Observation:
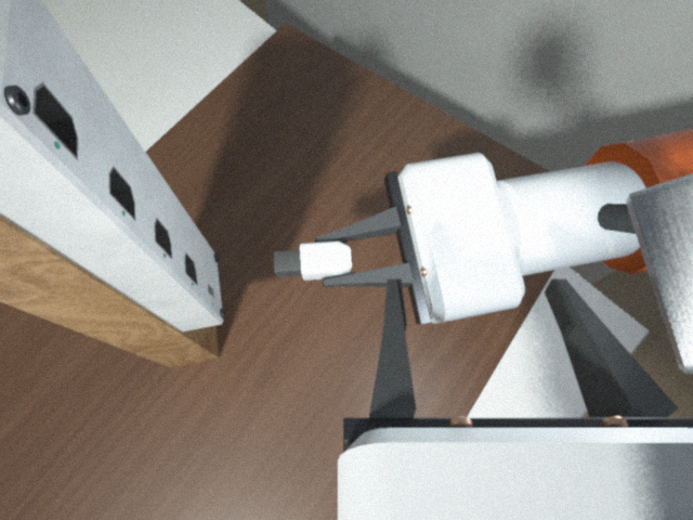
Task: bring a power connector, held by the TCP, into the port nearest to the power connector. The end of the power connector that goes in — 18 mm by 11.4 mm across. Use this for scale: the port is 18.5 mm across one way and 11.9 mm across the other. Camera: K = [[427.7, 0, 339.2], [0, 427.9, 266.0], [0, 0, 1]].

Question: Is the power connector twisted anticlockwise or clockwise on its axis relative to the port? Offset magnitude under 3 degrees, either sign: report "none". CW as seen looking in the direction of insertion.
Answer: anticlockwise

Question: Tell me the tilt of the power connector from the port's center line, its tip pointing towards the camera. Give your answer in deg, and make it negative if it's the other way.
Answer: -2
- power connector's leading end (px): (275, 264)
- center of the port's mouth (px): (190, 268)
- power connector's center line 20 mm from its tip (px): (312, 262)
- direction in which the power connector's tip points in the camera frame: [-1.00, 0.07, -0.05]
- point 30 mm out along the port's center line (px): (247, 258)
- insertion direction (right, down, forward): [-0.98, 0.19, -0.08]
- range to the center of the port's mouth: 23.8 cm
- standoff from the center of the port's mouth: 44 mm
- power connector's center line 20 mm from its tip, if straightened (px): (312, 257)
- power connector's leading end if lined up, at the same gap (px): (273, 253)
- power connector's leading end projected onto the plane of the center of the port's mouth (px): (194, 279)
